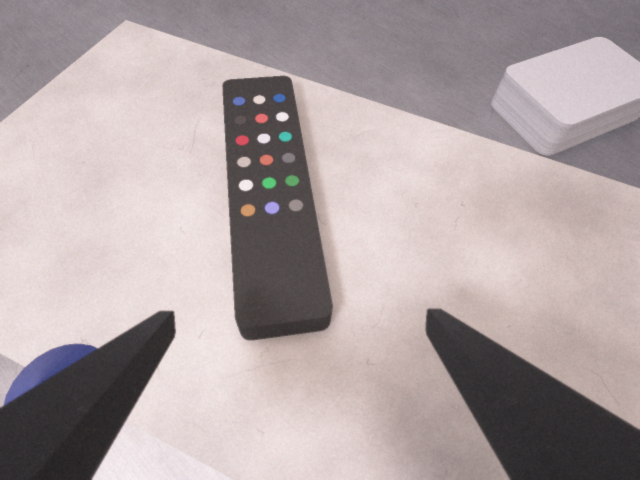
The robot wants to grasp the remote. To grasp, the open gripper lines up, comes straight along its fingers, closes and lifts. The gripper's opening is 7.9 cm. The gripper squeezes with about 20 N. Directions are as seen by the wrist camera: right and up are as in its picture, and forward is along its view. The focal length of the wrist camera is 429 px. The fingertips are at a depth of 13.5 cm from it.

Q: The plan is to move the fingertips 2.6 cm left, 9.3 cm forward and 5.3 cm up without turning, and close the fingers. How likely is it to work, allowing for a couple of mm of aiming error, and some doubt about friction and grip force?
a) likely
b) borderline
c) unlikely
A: a

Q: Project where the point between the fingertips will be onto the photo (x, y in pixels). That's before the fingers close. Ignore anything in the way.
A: [260, 188]
